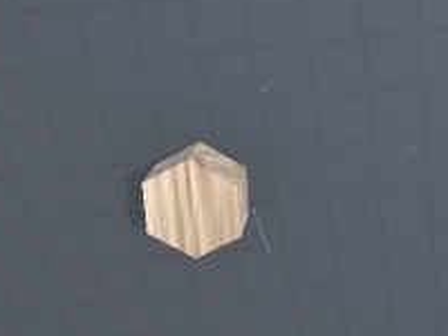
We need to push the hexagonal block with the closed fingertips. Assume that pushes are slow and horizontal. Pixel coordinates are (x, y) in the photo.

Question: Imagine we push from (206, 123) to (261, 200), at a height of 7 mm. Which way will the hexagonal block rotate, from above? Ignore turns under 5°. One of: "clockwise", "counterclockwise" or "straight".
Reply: clockwise
